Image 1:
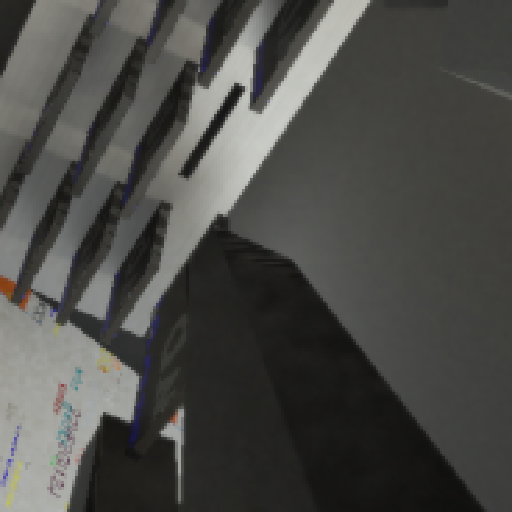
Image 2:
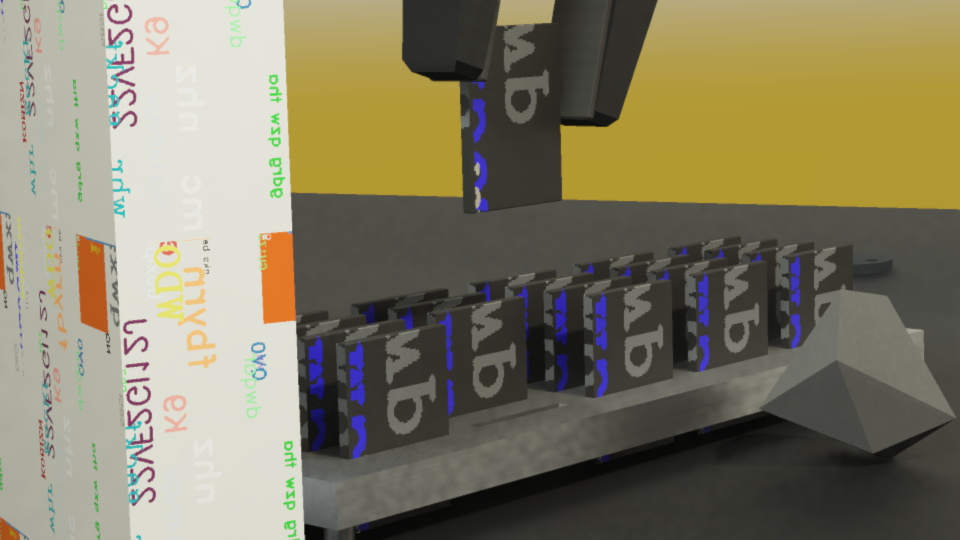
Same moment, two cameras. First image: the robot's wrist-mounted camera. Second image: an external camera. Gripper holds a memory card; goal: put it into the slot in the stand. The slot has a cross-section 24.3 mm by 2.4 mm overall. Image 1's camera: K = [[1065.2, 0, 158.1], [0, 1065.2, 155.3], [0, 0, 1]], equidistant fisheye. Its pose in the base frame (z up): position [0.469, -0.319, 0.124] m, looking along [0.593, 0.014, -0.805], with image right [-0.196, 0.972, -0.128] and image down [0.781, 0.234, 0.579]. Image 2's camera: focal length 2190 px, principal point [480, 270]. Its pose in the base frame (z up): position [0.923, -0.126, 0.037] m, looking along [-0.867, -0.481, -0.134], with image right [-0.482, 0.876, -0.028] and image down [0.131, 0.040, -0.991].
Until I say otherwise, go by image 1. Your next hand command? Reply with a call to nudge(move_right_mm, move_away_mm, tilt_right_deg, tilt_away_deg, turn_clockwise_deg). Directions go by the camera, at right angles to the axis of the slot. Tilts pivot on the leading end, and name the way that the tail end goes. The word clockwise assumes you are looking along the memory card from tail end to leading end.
nudge(0.1, -0.2, 0, 0, 0)
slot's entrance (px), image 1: [211, 132]
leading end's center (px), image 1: [190, 265]
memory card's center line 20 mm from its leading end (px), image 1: [175, 354]
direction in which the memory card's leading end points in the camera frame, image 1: [0.13, -0.58, 0.81]
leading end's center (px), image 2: [513, 206]
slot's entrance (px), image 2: [519, 414]
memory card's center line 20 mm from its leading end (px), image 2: [510, 93]
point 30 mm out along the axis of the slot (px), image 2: [515, 249]
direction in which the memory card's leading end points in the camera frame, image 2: [0.03, 0.99, 0.13]
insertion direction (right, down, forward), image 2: [0.03, 0.99, 0.13]
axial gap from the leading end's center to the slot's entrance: 37.6 mm
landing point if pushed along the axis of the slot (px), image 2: [519, 415]
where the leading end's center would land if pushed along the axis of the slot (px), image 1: [210, 133]
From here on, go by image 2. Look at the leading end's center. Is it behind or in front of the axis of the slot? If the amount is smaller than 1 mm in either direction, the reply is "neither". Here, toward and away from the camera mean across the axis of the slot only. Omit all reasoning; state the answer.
neither
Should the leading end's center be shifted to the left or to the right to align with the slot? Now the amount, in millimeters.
0.1 mm right
